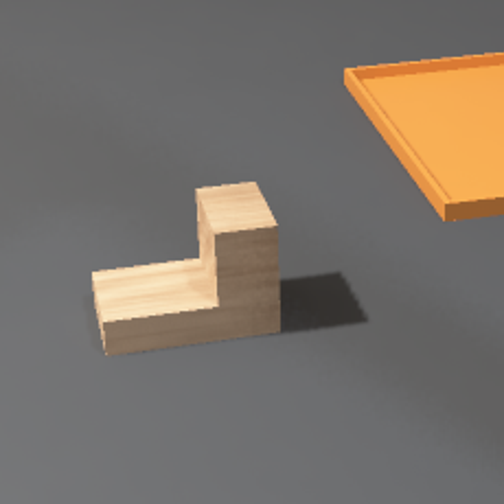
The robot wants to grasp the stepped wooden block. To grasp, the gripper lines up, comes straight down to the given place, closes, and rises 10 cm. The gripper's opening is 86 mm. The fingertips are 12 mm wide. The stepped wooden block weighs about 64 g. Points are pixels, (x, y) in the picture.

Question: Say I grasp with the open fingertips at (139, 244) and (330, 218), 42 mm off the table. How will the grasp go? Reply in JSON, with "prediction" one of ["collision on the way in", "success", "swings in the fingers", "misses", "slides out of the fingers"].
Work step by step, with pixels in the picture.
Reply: Way in: clear.
The fingers overlap it by 11 mm from their tips.
Width at the pads: 26 mm
Once gripped, the pads press on it head-on.
Weight: about 64 g
Center of mass: (206, 276), 14 mm horizontally from the middle of where it's gripped
The pads can hold that.
Answer: {"prediction": "success"}
